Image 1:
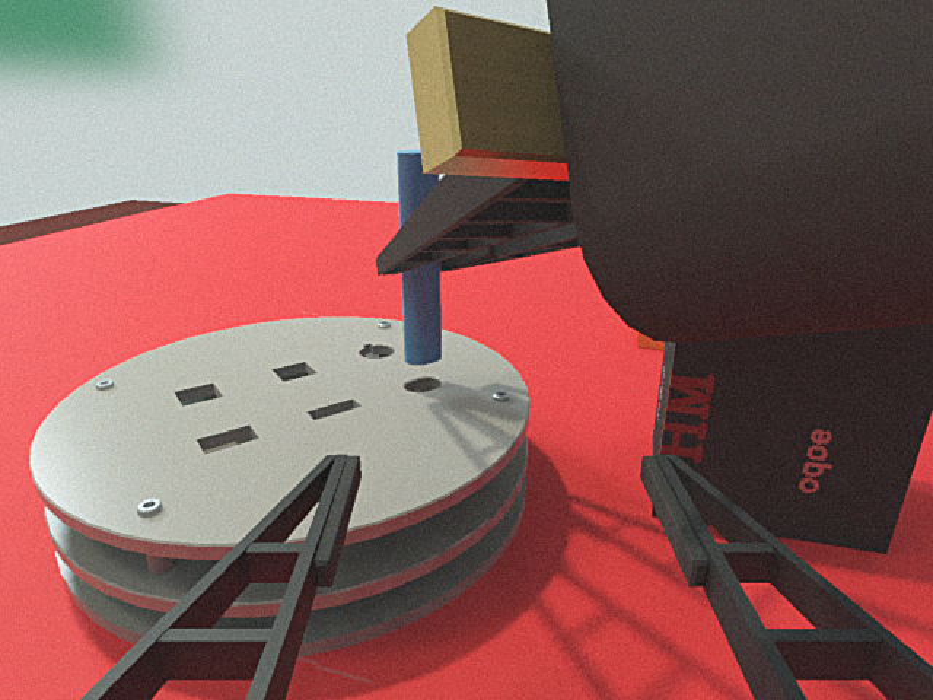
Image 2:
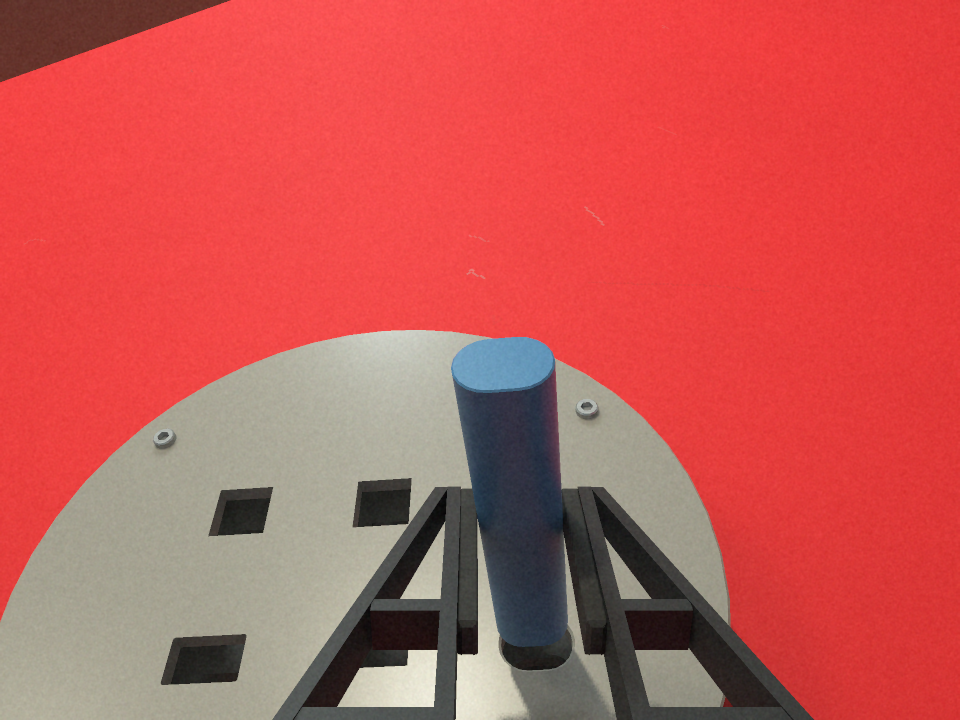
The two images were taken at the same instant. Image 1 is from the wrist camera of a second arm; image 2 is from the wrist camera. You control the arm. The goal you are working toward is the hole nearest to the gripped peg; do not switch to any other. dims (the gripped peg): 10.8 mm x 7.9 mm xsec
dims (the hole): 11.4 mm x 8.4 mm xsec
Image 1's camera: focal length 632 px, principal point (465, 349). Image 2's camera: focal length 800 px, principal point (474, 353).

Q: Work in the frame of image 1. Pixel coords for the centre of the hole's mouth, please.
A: (423, 384)
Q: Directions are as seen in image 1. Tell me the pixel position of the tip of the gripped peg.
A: (423, 358)
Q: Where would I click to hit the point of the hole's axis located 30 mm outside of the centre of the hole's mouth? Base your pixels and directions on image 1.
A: (421, 281)
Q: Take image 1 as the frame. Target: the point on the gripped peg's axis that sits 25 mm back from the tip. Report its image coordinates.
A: (421, 271)
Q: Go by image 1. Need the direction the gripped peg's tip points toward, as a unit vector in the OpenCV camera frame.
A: [0.00, 0.93, 0.38]
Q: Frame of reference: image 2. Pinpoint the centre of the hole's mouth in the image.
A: (536, 642)
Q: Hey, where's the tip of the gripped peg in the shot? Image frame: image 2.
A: (532, 621)
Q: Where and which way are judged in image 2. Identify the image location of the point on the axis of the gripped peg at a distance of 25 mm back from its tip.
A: (521, 528)
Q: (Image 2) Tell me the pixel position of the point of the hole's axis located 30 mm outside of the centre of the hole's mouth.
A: (524, 537)
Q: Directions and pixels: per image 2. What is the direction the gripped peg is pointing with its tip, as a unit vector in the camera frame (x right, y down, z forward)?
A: [0.10, 0.72, 0.69]
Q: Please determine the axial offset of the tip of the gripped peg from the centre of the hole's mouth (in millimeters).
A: 8
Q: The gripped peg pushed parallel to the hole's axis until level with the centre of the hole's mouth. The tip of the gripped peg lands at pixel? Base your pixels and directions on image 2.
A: (534, 646)
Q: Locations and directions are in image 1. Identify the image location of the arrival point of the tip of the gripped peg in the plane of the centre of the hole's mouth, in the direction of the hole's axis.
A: (423, 385)
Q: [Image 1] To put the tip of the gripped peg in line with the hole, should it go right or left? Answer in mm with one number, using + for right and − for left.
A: 0
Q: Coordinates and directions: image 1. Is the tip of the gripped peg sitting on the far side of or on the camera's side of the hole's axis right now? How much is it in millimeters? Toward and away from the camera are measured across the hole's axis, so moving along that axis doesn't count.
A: 1 mm to the camera's side
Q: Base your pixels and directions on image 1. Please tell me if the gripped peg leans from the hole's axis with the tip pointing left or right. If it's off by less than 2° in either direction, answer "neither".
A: neither
